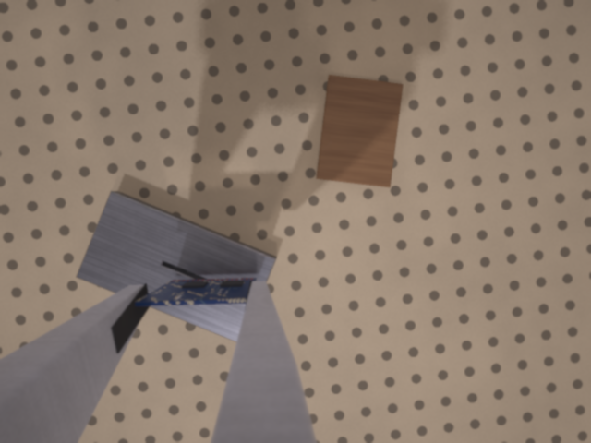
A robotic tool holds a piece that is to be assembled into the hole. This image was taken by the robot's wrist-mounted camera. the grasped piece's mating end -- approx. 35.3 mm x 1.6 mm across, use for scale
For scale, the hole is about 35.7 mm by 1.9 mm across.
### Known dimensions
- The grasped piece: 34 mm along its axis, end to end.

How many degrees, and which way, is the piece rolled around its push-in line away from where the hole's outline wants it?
24° counterclockwise.

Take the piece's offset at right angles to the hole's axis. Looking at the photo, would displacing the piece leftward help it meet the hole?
Yes

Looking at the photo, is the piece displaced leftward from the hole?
No

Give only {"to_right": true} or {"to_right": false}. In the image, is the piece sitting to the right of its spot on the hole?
{"to_right": true}
